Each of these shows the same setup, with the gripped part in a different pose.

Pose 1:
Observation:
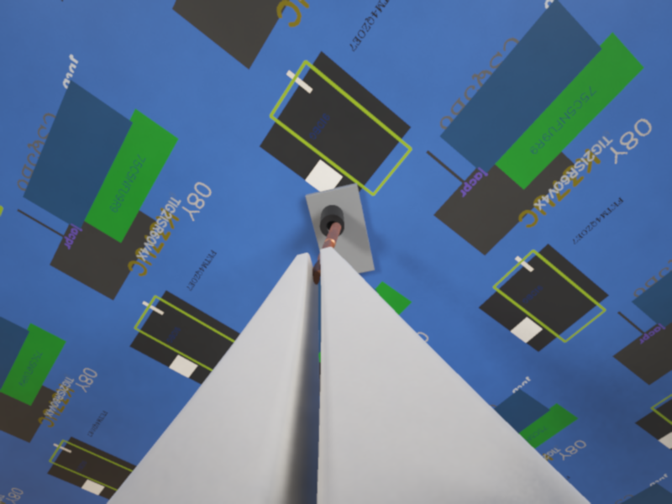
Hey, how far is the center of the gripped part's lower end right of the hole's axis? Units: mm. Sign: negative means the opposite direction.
+2
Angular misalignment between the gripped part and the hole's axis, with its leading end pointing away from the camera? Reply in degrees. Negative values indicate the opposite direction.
+5.2
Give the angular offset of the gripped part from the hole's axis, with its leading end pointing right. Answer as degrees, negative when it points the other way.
+6.0
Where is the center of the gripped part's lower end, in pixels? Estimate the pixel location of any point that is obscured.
(336, 227)
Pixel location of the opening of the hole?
(332, 226)
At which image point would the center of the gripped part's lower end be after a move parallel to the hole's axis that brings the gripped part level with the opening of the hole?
(336, 220)

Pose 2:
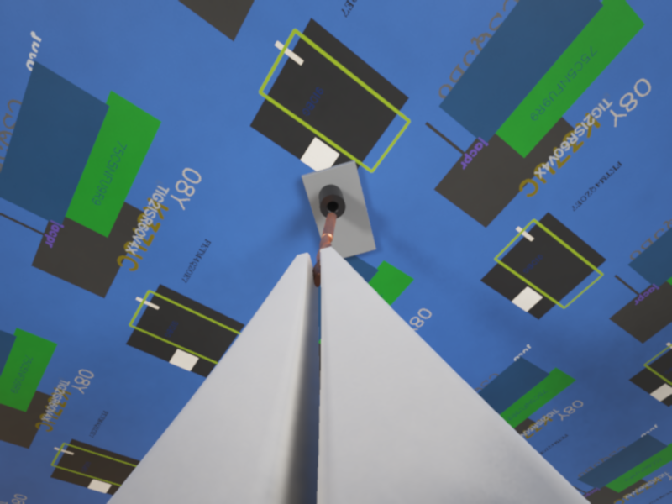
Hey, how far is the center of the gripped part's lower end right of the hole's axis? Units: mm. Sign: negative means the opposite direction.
-1
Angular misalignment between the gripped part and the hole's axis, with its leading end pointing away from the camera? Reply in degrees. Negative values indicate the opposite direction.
+4.1
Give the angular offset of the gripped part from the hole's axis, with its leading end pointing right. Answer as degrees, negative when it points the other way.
+6.9
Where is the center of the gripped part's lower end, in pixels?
(331, 217)
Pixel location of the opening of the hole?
(332, 207)
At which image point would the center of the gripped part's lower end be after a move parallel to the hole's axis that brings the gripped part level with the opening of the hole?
(330, 212)

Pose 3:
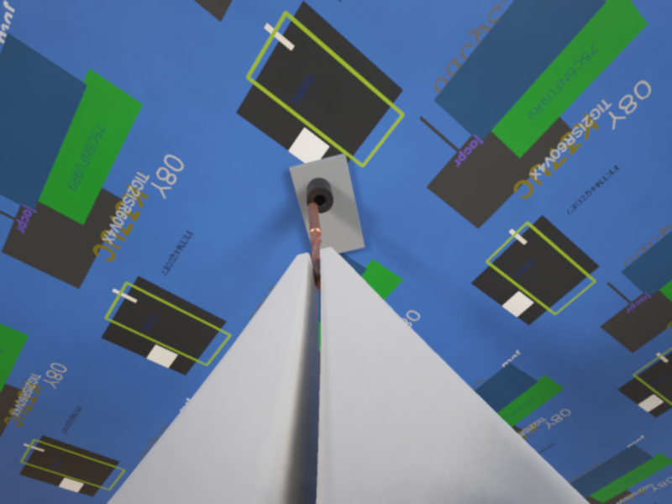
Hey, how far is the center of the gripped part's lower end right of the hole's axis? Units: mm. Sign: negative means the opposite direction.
-4
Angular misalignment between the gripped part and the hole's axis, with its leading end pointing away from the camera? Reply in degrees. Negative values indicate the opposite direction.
-3.0
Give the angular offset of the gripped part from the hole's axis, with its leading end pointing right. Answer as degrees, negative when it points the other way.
-1.2
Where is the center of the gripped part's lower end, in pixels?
(312, 206)
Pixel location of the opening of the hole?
(320, 200)
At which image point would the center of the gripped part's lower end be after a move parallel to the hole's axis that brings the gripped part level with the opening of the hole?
(312, 206)
